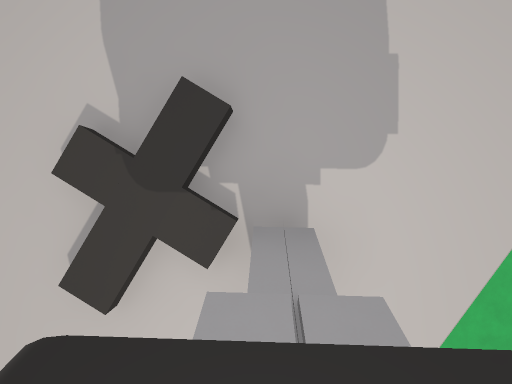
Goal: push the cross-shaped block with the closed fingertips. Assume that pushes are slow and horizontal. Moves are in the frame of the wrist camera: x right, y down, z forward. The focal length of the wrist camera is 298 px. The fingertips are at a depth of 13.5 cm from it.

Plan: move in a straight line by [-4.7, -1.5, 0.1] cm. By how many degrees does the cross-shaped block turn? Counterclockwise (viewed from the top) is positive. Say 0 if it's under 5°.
0
